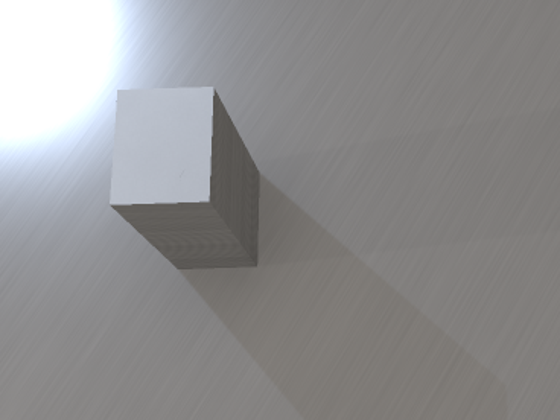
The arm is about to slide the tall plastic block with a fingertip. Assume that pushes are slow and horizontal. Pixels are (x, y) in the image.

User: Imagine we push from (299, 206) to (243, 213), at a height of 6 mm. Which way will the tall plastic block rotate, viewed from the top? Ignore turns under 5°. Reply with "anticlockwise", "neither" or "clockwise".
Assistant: neither
